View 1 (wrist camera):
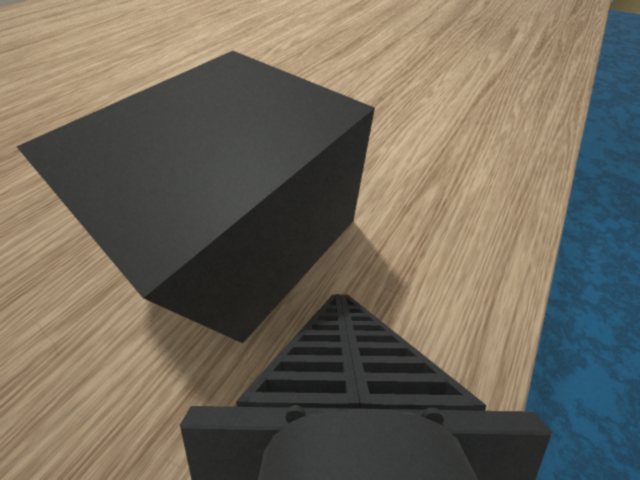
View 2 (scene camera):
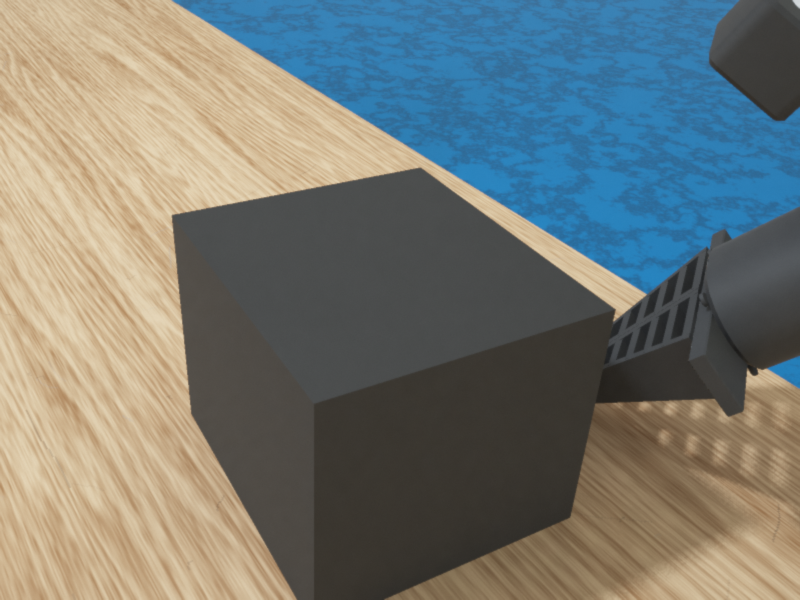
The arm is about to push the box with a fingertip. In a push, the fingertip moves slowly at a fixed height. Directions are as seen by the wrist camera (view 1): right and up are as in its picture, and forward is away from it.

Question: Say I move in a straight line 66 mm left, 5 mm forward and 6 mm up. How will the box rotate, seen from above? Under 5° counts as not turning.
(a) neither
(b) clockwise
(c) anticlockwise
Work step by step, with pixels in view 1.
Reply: The push goes from (340, 298) to (236, 287).
In view 1, it goes mostly left.
The center of mass is at (237, 195). Projected to the push's height, it's at (254, 230).
The push's line passes below the center of mass.
Pushing left, below the center of mass, turns it clockwise.
Answer: b

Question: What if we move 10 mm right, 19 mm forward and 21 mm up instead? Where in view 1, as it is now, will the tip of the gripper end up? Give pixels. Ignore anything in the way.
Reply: (351, 262)
